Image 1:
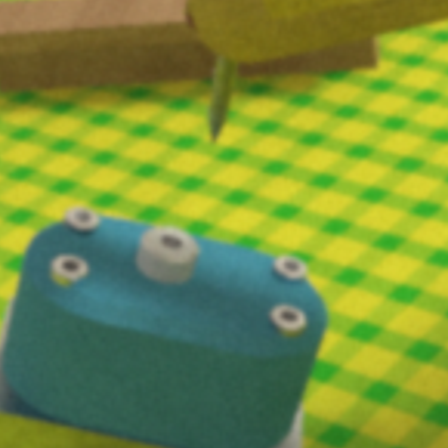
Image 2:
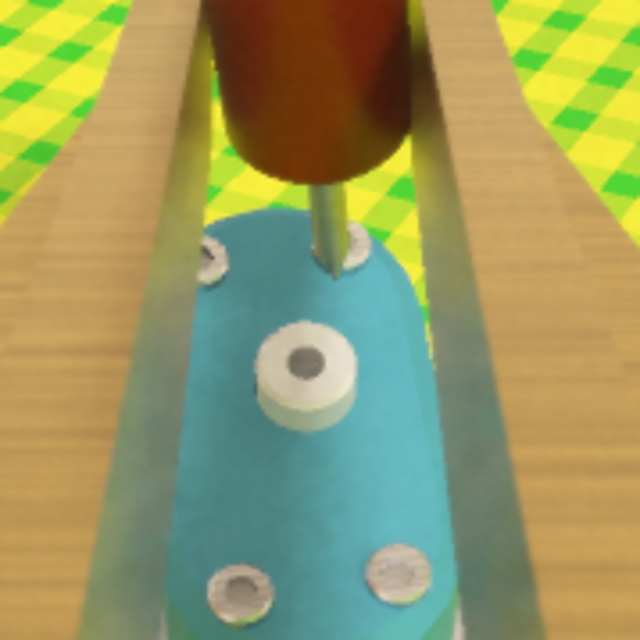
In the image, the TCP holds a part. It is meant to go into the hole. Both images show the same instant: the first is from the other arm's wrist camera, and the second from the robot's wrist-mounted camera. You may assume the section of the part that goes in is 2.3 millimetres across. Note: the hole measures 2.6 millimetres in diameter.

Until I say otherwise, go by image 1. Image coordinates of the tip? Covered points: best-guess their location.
(213, 142)
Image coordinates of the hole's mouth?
(171, 241)
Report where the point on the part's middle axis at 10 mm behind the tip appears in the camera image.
(226, 68)
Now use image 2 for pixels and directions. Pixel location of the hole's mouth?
(306, 362)
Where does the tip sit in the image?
(335, 278)
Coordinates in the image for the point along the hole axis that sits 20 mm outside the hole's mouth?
(305, 200)
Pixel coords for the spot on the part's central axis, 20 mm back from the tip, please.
(314, 68)
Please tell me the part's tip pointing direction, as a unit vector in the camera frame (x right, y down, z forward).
[0.07, 0.66, 0.74]
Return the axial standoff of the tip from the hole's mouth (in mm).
13 mm
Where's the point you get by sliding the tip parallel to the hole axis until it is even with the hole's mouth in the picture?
(333, 381)
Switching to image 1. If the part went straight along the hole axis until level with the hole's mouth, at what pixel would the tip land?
(186, 237)
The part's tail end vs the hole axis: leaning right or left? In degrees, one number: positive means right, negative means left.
-5
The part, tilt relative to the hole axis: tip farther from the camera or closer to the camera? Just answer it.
farther
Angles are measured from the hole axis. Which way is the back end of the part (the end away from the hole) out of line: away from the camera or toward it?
Toward it
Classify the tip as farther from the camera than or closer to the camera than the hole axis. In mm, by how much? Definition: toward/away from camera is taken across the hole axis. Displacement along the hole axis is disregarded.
farther, 2 mm
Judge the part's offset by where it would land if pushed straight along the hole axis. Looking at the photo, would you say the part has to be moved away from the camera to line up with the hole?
No
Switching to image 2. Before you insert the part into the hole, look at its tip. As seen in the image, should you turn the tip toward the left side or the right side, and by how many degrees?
The left side, 4 degrees
